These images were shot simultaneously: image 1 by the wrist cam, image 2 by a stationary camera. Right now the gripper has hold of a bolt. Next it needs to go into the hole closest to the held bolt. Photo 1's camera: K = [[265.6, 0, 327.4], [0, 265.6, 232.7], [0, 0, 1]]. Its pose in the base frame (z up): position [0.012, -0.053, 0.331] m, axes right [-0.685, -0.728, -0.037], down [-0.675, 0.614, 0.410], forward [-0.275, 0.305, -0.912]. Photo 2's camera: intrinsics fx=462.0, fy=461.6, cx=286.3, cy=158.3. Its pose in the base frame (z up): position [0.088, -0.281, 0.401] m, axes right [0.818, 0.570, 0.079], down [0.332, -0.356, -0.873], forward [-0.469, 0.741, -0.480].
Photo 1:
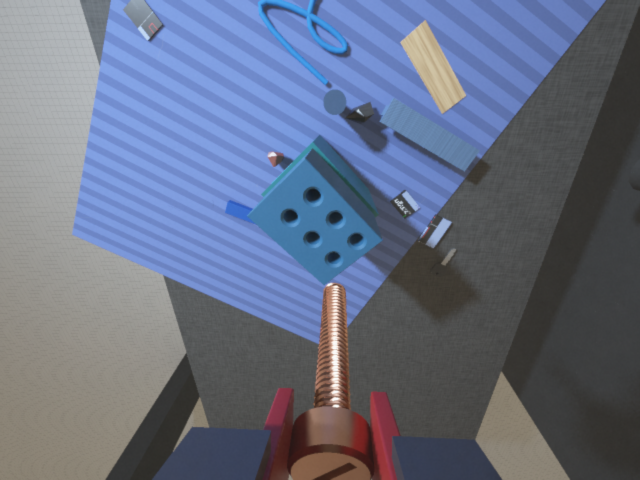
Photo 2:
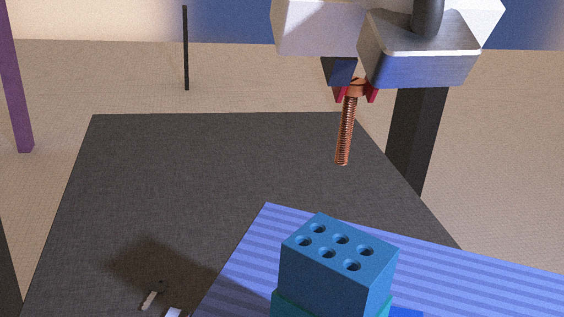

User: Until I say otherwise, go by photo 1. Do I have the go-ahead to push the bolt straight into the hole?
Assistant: Yes. It's lined up and straight, so push it straight in.
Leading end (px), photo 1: [334, 291]
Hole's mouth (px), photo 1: [335, 219]
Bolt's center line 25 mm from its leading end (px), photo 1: [333, 335]
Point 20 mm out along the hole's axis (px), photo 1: [335, 230]
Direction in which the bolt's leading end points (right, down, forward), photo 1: [0.04, -0.41, 0.91]
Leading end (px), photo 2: [340, 162]
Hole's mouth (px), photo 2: [327, 252]
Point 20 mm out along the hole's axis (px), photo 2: [330, 233]
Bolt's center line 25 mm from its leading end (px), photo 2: [345, 132]
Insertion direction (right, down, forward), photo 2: [-0.08, 0.87, 0.48]
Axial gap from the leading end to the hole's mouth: 85.9 mm
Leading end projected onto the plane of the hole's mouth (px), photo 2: [326, 252]
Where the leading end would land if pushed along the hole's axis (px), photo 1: [336, 219]
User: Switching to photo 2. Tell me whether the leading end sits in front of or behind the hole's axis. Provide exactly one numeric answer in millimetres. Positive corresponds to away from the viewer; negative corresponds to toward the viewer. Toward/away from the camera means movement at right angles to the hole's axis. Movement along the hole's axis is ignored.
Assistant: -0.2
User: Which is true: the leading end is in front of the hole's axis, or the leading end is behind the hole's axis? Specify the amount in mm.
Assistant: 0.2 mm in front
